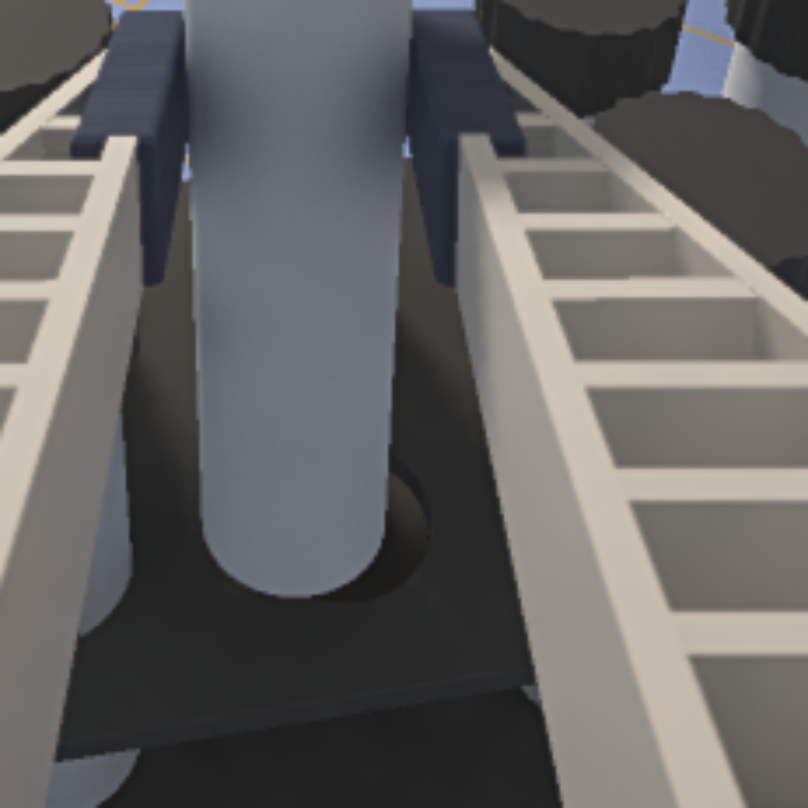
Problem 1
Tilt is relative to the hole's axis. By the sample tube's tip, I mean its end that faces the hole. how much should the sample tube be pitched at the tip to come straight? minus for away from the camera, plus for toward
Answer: -6.9°
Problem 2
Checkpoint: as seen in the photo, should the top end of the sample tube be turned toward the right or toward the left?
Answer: right
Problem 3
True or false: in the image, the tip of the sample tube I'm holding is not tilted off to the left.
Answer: True
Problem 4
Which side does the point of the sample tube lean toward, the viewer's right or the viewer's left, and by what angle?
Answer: The viewer's right, 1.7°
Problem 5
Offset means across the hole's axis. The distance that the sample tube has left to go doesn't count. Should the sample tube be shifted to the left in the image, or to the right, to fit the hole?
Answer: It should be shifted to the right.
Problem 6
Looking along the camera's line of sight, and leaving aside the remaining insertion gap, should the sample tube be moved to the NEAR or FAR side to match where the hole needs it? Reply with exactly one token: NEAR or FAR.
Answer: FAR
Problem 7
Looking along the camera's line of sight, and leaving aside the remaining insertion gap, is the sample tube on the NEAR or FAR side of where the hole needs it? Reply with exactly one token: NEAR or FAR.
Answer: NEAR
